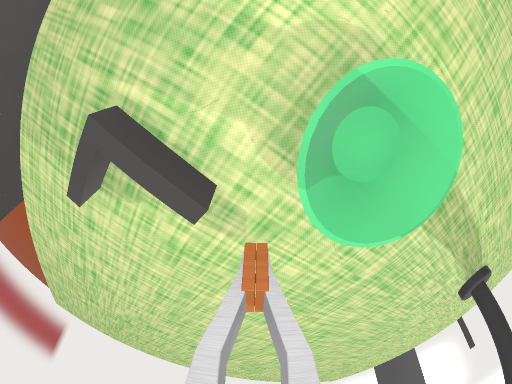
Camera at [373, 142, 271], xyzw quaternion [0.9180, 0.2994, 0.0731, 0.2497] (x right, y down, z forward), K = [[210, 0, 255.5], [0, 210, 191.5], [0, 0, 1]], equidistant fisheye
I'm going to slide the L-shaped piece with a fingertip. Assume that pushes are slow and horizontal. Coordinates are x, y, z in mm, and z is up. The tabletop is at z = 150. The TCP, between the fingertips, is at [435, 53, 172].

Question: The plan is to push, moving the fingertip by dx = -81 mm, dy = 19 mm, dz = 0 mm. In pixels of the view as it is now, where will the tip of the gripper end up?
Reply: [159, 172]

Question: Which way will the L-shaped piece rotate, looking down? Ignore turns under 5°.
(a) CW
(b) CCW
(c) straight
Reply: b

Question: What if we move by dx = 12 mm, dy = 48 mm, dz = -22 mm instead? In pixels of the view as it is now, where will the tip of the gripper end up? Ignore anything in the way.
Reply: [310, 200]

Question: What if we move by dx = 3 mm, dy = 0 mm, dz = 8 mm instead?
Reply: [260, 267]

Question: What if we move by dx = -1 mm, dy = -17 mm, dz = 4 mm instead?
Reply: [240, 272]
